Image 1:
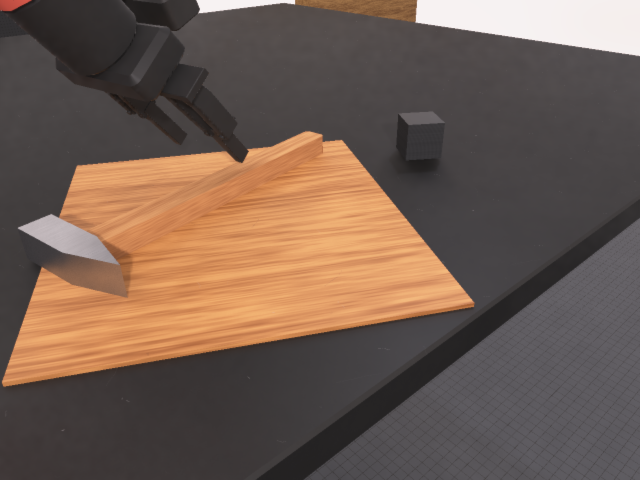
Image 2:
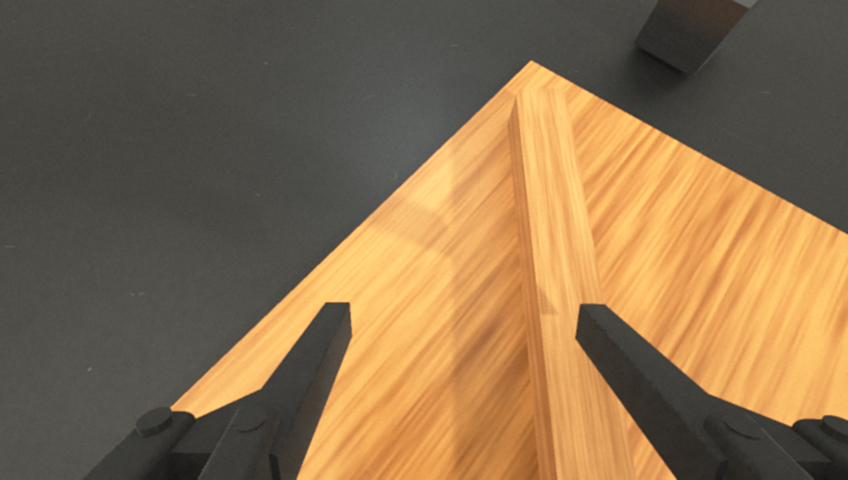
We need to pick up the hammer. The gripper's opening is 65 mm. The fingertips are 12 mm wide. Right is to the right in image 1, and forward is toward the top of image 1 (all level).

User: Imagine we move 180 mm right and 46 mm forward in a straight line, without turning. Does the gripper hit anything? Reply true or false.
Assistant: false
